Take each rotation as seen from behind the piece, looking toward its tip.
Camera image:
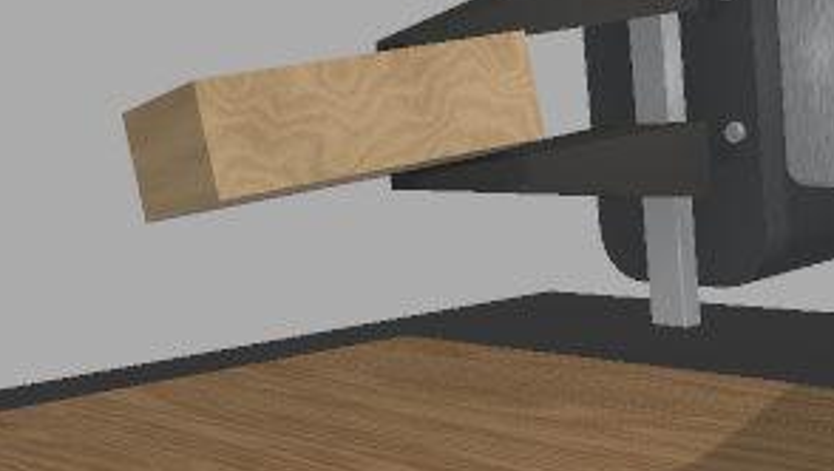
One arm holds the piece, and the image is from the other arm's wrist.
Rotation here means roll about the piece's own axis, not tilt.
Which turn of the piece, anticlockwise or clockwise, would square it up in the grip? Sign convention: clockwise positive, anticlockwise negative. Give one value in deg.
-9
